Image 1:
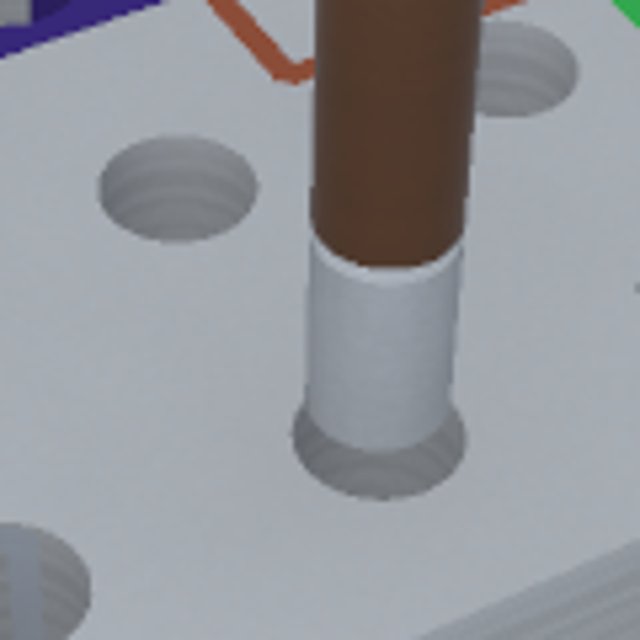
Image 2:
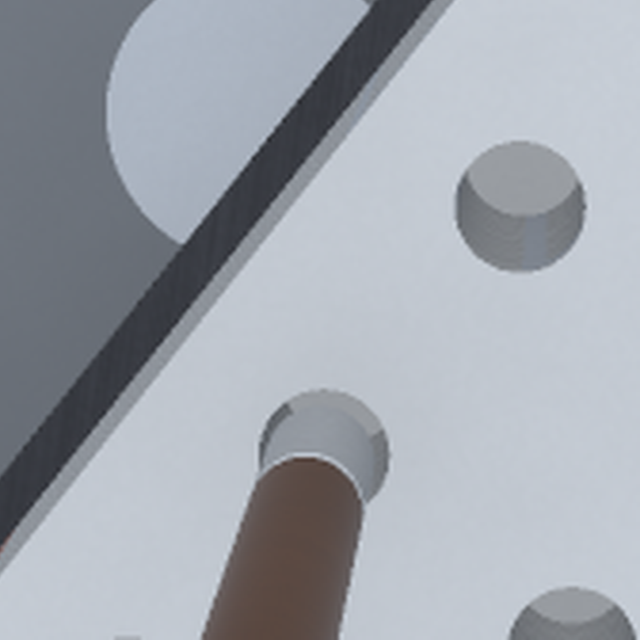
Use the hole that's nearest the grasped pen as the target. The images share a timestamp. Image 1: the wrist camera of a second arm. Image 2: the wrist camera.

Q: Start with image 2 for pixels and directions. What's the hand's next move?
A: It's lined up and straight, so slide it straight in.
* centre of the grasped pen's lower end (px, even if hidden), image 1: [377, 409]
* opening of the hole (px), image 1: [379, 435]
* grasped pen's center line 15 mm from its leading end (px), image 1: [388, 208]
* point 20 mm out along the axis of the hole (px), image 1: [397, 166]
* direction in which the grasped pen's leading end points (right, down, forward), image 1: [0.01, 0.67, 0.75]
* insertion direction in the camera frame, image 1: [0.00, 0.67, 0.74]
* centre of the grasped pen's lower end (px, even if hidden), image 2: [321, 456]
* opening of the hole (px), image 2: [324, 455]
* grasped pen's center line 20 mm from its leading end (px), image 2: [298, 539]
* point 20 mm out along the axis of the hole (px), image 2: [300, 538]
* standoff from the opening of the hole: 2.7 mm
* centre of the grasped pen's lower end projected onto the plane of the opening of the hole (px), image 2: [324, 446]
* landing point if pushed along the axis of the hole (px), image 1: [374, 442]
